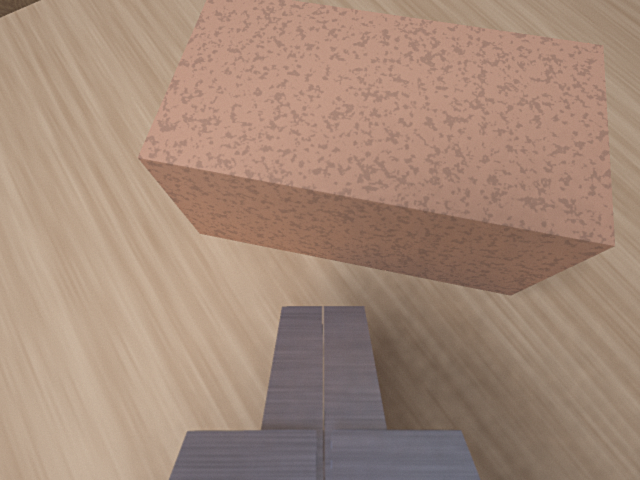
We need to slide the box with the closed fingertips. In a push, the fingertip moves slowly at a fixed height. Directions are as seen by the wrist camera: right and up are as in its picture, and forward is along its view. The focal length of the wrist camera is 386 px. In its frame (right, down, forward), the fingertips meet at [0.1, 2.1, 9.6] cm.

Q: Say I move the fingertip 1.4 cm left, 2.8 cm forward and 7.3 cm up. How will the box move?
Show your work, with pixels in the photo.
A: The push goes from [323, 325] to [278, 79].
In the photo, it goes mostly up.
The center of mass is at [372, 153]. Projected to the push's height, it's at [380, 114].
The push's line passes left of the center of mass.
Pushing up, left of the center of mass, turns it clockwise.
Answer: It slides, and turns clockwise by about 35° (seen from above).
